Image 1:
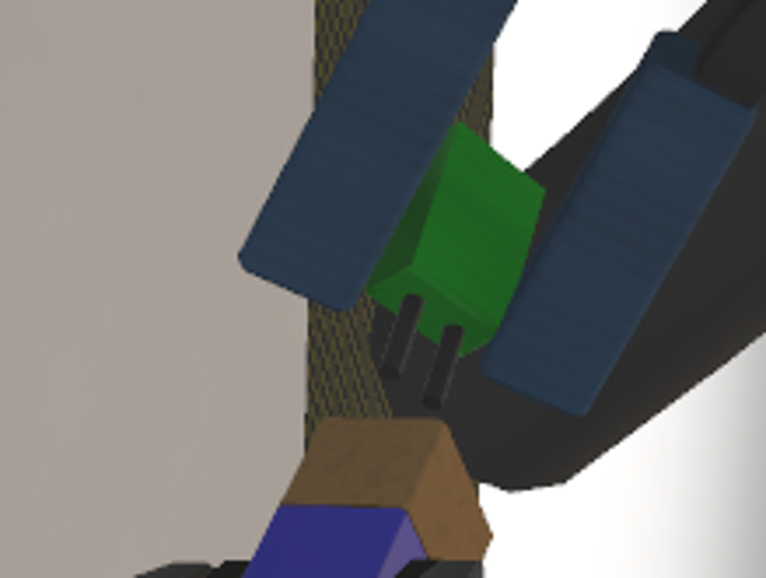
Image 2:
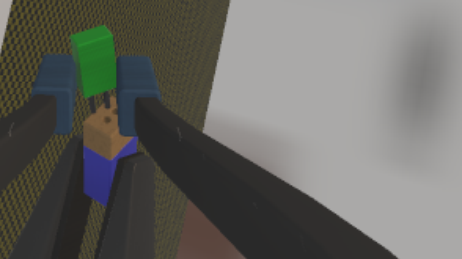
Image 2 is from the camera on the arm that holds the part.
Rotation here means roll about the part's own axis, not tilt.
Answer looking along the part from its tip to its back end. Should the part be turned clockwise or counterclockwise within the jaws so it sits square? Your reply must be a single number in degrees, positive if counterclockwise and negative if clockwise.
23

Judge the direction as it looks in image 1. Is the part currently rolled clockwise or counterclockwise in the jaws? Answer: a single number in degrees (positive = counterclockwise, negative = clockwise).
-23

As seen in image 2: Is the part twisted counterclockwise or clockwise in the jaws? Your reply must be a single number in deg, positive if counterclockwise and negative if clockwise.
23

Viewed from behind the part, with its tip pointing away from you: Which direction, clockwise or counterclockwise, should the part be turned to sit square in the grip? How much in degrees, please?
clockwise, 23°
